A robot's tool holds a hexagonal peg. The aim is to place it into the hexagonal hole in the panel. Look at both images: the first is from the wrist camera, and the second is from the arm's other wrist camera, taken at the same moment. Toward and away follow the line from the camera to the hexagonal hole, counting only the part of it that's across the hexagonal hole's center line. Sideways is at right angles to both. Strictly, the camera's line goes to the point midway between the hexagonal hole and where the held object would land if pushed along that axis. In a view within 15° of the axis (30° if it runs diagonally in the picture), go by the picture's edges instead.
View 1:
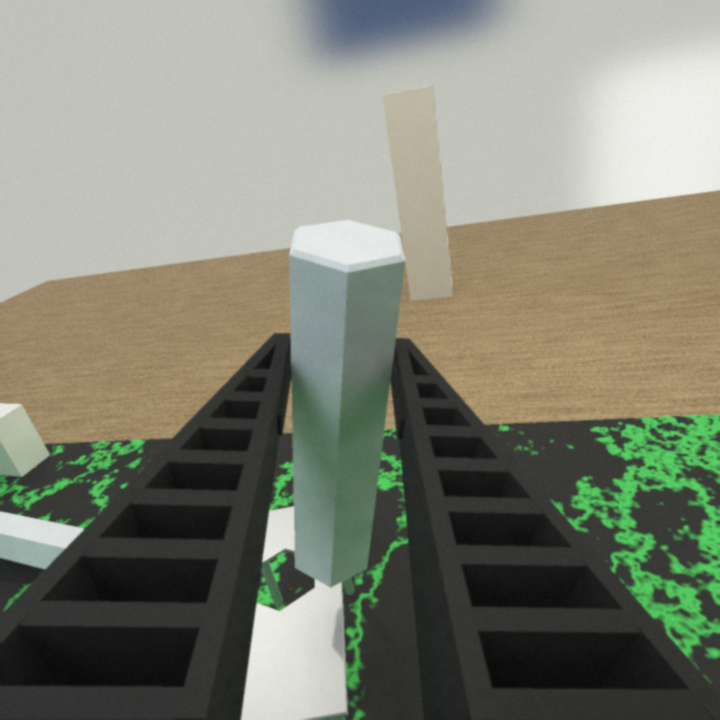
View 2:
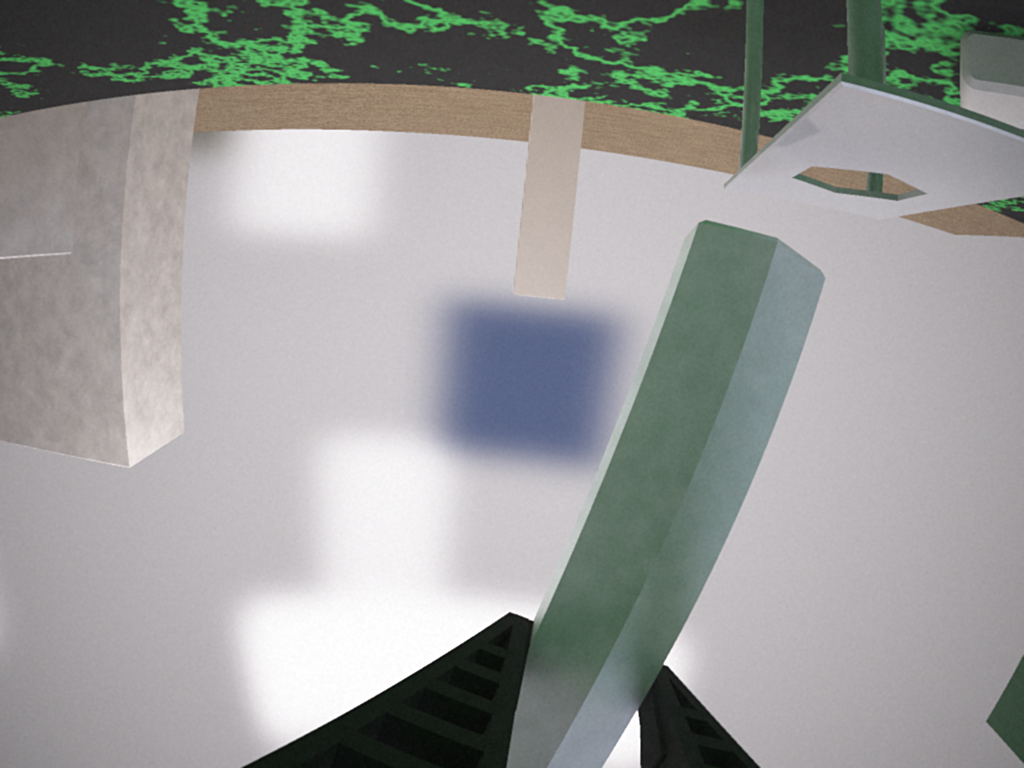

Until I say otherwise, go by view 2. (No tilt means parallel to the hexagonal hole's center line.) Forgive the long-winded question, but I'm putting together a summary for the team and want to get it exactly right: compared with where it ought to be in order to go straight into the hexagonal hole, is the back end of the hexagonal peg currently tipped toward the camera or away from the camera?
Toward
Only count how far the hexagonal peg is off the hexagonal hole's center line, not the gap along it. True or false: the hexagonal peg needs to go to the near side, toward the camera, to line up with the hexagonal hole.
False
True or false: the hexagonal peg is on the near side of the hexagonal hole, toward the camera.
True
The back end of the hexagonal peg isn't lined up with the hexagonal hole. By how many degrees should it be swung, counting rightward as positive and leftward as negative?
+10°
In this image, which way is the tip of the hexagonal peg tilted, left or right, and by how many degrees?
Right, 10 degrees
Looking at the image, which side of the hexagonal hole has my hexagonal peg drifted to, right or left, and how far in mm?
Left, 21.0 mm
